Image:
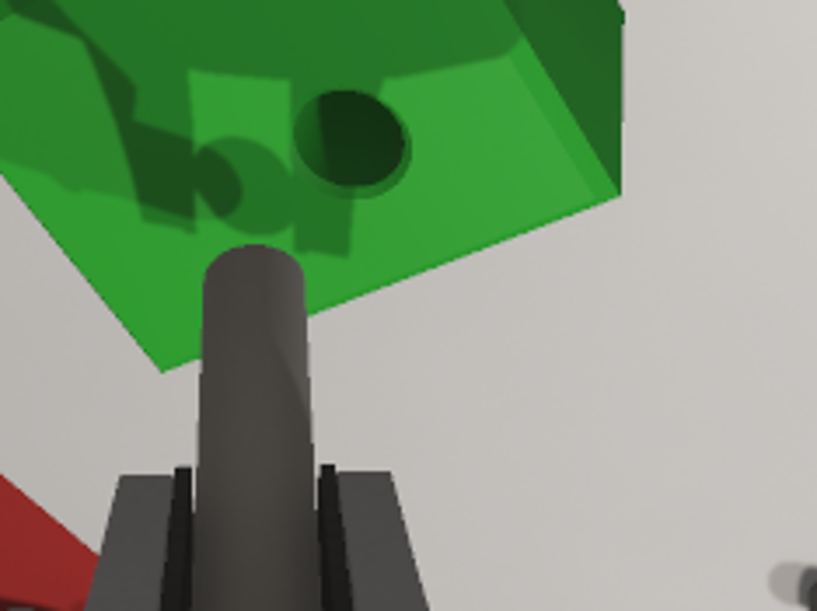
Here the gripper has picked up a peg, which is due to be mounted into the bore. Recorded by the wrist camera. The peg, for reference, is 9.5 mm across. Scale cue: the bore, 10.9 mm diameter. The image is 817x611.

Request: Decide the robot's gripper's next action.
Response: Swing the peg's rear end 16 degrees left, pivoting on its leading end. Move the peg 3.5 mm right and 10.8 mm to the near side. Then slide it straight in.
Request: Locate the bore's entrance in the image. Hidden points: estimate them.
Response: (346, 144)
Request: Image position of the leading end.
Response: (254, 277)
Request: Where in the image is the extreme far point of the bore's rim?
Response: (329, 187)
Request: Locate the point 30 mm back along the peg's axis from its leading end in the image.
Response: (256, 559)
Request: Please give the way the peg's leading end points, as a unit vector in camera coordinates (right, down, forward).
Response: [-0.04, -0.61, 0.79]
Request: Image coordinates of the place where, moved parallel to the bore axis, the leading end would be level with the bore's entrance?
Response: (280, 214)
